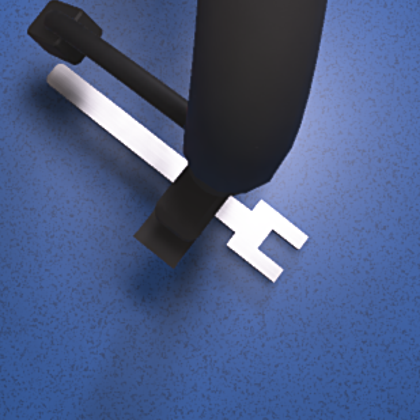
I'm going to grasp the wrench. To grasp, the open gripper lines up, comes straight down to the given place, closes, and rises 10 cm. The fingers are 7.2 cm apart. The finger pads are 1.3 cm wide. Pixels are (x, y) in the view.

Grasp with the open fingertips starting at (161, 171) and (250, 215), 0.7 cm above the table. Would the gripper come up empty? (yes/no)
yes
